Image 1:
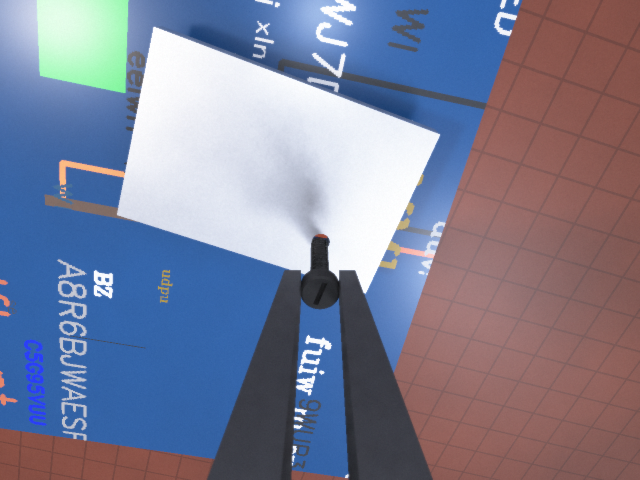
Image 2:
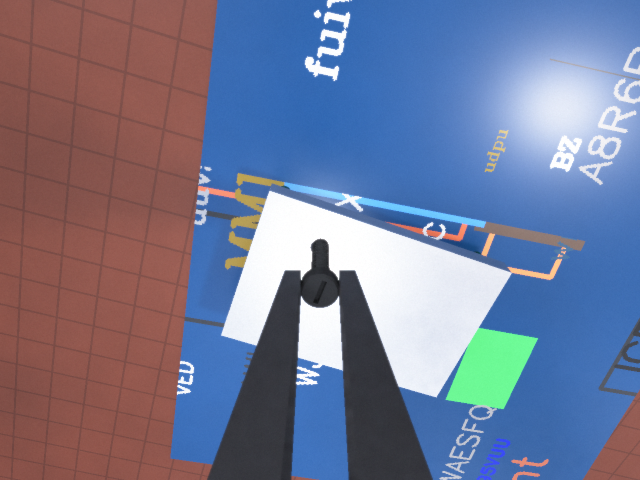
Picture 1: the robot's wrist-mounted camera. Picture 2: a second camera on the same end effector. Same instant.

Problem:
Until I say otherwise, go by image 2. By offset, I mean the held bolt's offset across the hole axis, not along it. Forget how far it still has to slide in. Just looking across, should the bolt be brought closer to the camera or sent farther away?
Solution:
farther away
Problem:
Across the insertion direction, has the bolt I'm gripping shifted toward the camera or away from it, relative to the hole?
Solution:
It has shifted toward the camera.
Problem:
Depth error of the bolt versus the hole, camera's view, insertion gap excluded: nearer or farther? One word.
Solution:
nearer
